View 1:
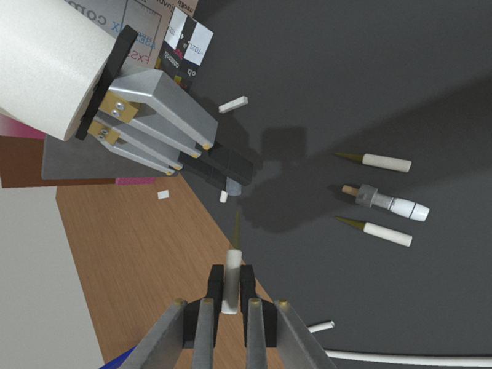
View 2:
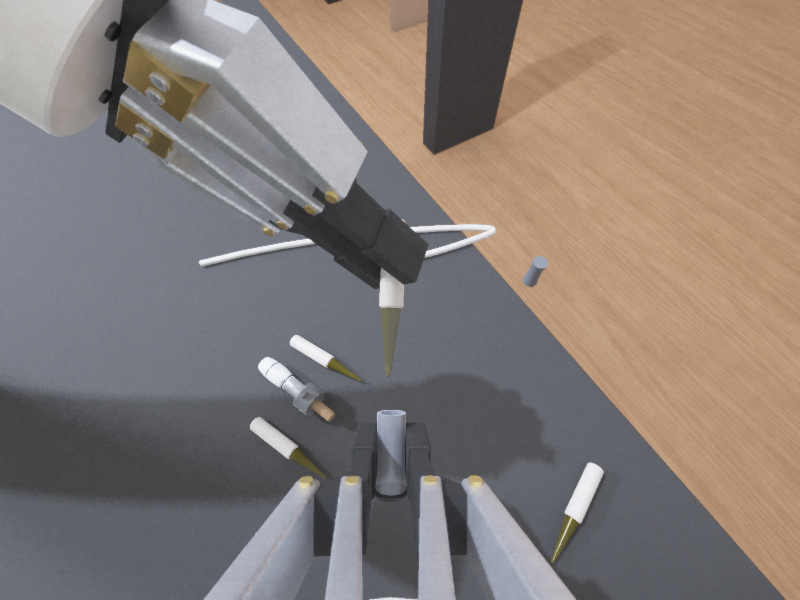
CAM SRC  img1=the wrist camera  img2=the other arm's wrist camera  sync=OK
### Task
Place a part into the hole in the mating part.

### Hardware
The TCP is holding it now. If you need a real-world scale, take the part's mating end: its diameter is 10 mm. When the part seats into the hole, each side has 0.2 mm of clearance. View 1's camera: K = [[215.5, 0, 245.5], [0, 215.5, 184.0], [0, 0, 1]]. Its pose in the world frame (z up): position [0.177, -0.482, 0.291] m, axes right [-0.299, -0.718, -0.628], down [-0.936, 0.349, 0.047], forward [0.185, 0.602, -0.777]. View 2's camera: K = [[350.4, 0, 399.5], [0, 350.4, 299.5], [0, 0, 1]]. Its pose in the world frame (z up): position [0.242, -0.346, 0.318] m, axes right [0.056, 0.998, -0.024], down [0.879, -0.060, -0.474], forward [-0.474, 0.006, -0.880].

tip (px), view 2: (388, 376)
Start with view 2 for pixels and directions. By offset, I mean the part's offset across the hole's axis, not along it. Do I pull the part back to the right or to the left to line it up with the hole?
right
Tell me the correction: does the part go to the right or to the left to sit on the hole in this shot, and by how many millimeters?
To the right, 1.8 millimeters
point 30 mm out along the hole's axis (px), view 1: (232, 225)
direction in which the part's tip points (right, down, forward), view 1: [0.06, -0.90, 0.43]
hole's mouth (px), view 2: (391, 412)
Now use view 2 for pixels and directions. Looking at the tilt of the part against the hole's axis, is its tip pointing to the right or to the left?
left
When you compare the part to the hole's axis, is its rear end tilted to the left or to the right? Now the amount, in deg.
2° right
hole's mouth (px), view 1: (233, 192)
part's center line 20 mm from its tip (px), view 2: (389, 335)
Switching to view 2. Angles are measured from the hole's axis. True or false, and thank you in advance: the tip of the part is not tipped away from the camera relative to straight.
False
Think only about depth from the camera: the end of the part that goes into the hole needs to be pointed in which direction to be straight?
Toward the camera
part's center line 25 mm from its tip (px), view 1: (235, 239)
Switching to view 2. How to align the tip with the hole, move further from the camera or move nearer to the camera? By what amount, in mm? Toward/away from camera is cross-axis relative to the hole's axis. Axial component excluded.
4.3 mm nearer
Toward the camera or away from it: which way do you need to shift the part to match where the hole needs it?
Toward
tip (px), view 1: (237, 211)
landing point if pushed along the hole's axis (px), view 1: (238, 193)
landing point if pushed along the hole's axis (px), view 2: (387, 410)
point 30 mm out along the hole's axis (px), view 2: (392, 349)
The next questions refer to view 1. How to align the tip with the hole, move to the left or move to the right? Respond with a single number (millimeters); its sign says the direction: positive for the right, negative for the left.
-4.5
